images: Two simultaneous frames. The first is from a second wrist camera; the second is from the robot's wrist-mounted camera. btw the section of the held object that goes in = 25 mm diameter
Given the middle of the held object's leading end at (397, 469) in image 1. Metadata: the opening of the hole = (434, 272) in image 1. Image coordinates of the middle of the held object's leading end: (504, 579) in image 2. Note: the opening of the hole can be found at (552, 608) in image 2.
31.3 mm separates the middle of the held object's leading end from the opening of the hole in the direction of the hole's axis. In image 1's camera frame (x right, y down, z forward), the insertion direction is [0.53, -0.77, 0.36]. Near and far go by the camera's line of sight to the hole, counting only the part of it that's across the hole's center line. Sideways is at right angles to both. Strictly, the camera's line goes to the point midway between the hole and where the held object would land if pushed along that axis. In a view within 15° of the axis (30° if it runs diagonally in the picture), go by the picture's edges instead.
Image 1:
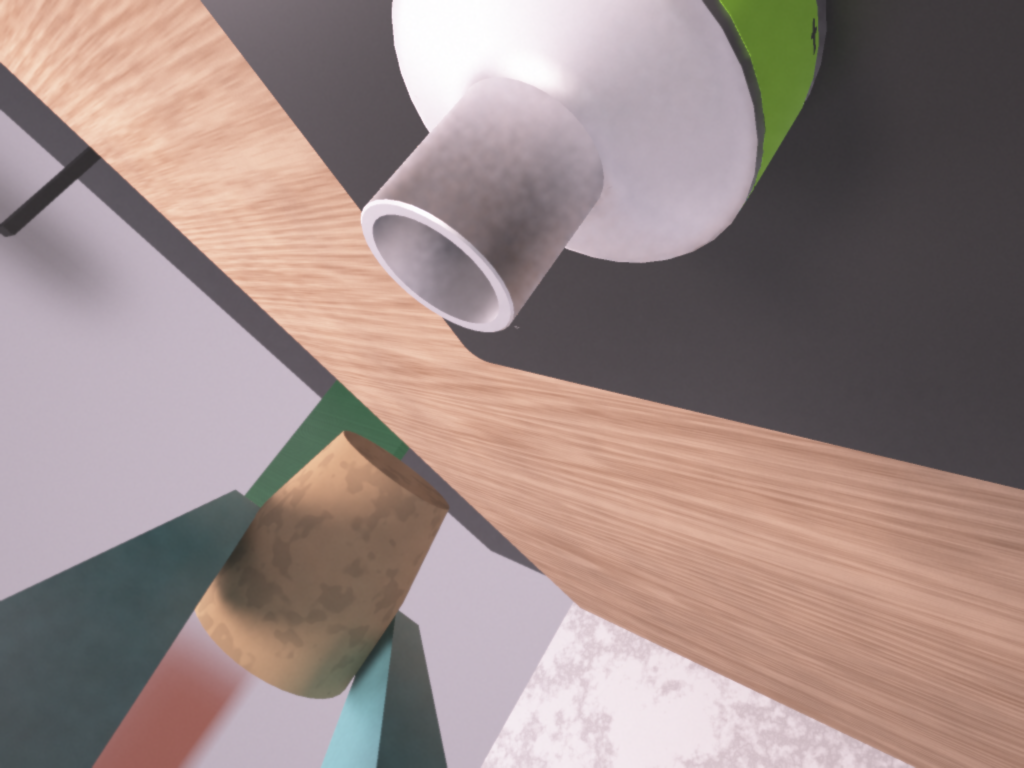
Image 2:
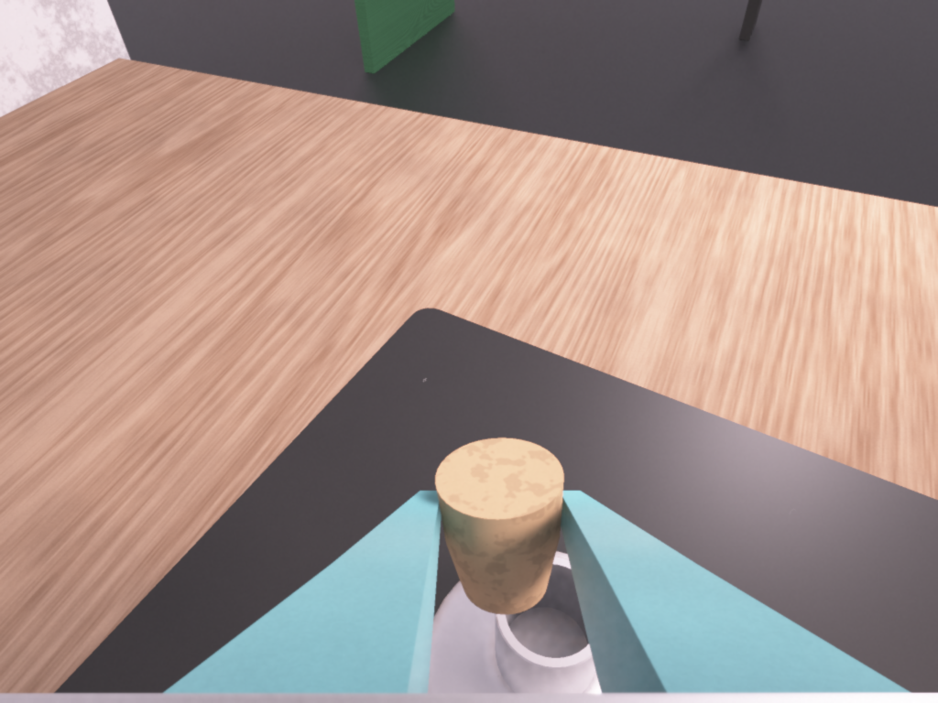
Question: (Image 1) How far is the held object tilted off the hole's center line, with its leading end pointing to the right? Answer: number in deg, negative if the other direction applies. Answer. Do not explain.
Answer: 0

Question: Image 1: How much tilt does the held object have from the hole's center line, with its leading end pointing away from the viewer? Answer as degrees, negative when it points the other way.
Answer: -19

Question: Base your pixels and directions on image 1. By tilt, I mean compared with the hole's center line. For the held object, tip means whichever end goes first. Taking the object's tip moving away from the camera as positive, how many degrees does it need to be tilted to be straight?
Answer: 19°
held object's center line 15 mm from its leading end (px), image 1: (335, 551)
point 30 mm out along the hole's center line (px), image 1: (323, 413)
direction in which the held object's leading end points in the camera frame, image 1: [0.60, -0.80, 0.04]
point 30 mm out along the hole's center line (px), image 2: (560, 556)
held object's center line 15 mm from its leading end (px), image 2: (502, 529)
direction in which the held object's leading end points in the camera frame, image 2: [0.07, 0.89, 0.45]
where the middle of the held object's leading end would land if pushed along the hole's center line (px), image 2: (503, 632)
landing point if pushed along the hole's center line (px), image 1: (508, 314)
